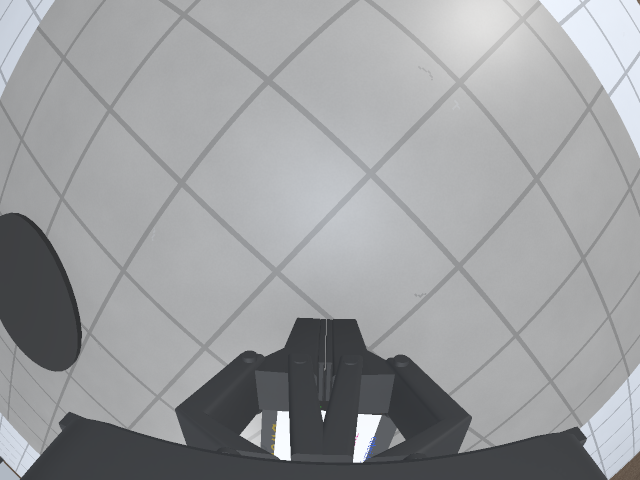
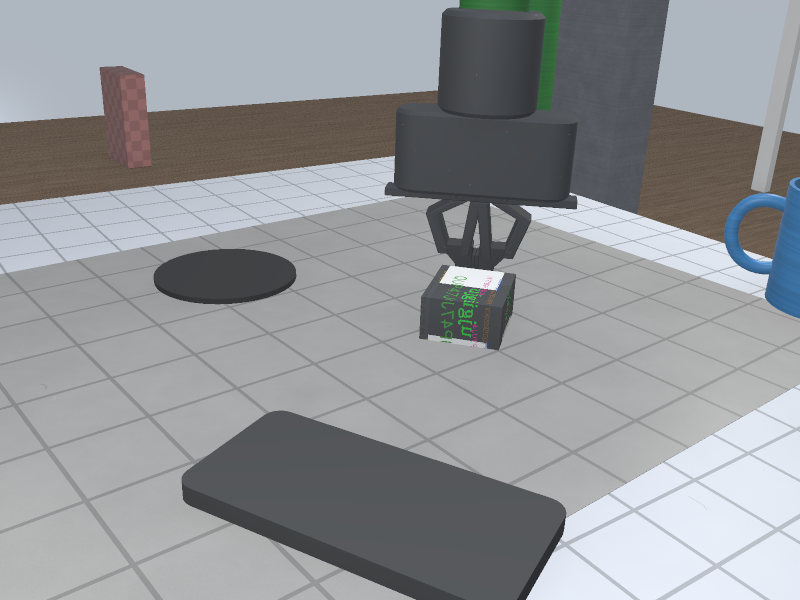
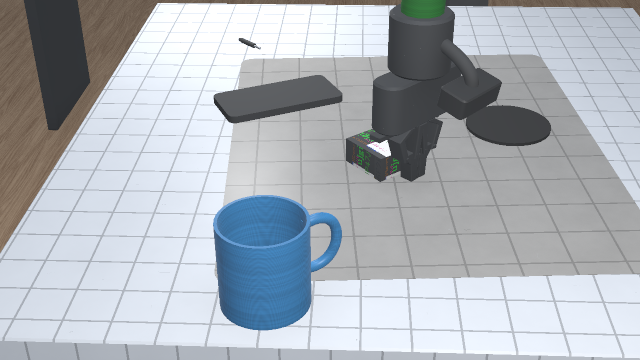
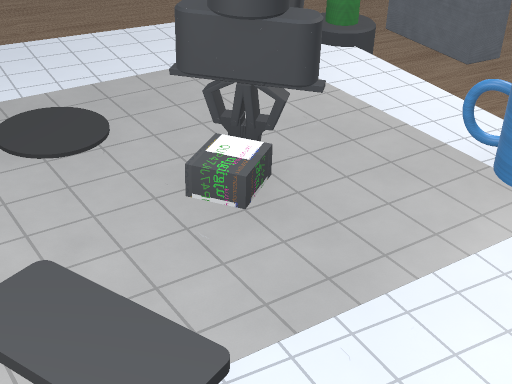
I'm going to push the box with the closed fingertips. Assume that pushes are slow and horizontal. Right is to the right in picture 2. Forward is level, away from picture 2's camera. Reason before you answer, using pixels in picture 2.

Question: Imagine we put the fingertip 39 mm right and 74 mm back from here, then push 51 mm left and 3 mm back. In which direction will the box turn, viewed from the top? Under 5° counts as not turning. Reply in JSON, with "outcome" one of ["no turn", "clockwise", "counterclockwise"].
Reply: Center of mass: (469, 305)
Path: (544, 335) to (463, 335)
Looking along the push, its line passes 28 mm left of the center of mass.
Pushing on the left turns it clockwise.
Answer: {"outcome": "clockwise"}
